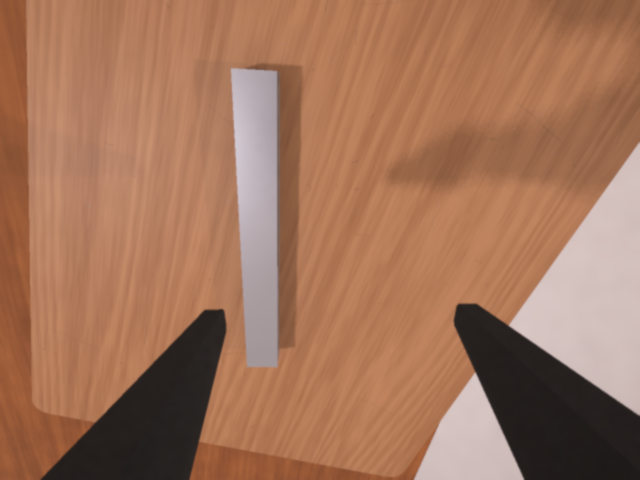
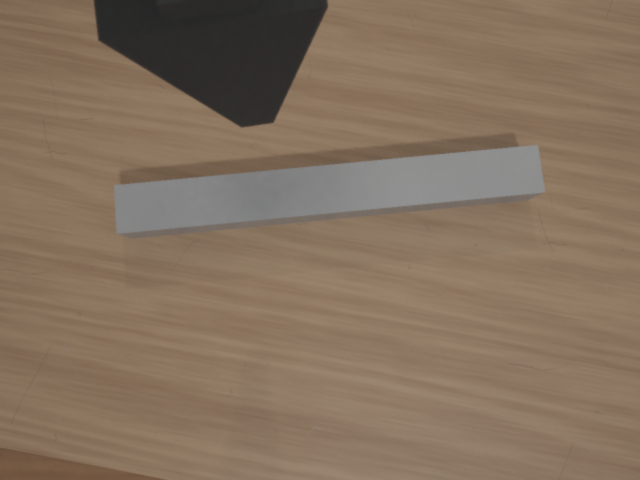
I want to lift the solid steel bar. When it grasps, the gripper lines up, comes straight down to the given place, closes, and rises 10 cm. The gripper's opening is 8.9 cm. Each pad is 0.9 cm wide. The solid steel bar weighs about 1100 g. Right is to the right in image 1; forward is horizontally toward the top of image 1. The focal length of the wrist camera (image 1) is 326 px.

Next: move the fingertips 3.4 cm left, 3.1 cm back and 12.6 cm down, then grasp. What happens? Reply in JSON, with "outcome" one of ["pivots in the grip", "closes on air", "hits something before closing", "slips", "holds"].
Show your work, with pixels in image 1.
Open fingertips: (224, 248) and (339, 246)
Their height above the table: 1.4 cm
Way in: clear.
The fingers overlap it by 0.9 cm from their tips.
Width at the pads: 2.7 cm
Once gripped, the pads press on it head-on.
Weight: about 1100 g
Center of mass: (261, 241), 0.4 cm horizontally from the middle of where it's gripped
The pads can hold that.
Answer: {"outcome": "holds"}
